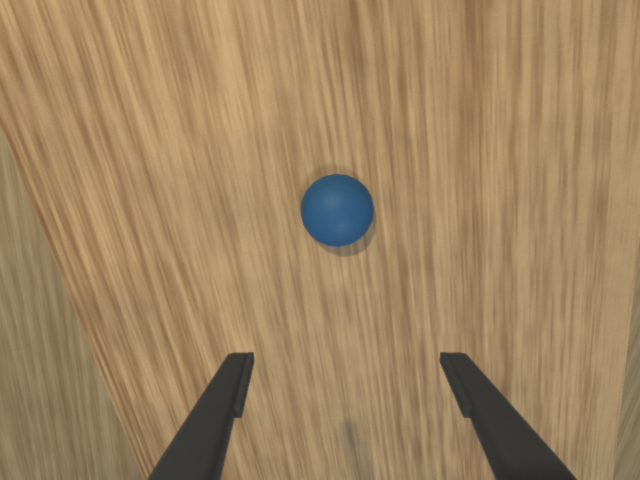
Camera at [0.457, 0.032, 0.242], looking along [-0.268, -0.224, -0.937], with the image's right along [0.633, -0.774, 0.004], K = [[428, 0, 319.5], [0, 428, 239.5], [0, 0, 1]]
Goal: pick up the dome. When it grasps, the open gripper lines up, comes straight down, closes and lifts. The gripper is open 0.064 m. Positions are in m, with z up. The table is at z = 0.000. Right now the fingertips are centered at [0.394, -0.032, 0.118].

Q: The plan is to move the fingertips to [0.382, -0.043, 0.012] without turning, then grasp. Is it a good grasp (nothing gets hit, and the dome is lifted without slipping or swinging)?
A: No.

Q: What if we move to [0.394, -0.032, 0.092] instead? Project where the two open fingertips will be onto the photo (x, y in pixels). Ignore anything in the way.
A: [263, 317] and [422, 317]

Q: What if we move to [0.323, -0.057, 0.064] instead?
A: [225, 408] and [348, 407]
